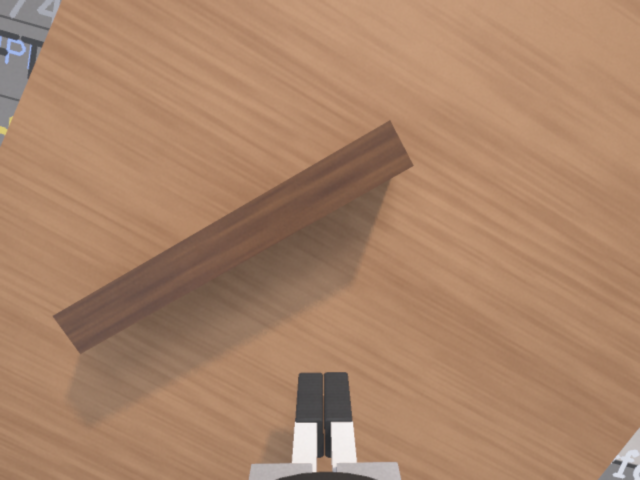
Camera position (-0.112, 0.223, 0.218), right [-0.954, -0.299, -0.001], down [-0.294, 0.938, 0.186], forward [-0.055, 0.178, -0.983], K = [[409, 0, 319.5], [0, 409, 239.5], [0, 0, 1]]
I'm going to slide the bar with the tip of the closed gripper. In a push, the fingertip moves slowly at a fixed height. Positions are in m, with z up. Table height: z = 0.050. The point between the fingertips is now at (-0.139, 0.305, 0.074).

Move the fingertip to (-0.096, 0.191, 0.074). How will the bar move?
It slides, and turns counterclockwise by about 35° (seen from above).
